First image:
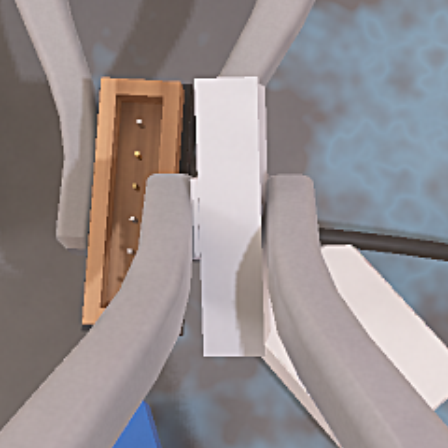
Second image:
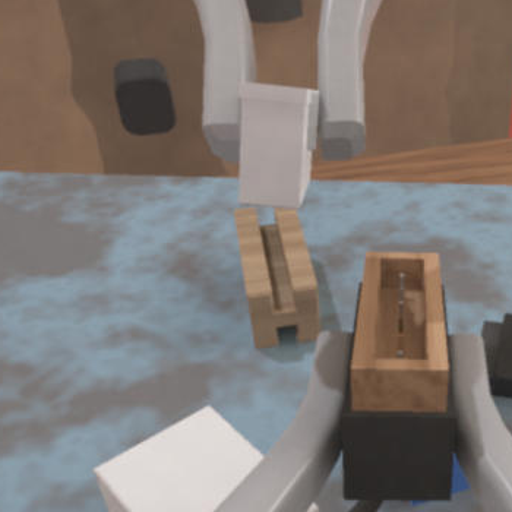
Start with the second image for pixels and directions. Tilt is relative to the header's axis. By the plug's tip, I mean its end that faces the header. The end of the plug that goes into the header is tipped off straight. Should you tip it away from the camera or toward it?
away
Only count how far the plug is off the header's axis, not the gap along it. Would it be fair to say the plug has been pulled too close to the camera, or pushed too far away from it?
pushed
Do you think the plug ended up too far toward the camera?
No
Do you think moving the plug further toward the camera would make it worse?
No
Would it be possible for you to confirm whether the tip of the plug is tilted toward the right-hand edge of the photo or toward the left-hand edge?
It is tilted toward the left-hand edge.
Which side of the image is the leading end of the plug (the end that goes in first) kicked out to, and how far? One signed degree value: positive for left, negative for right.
5°
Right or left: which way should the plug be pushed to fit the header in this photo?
It should be pushed to the right.
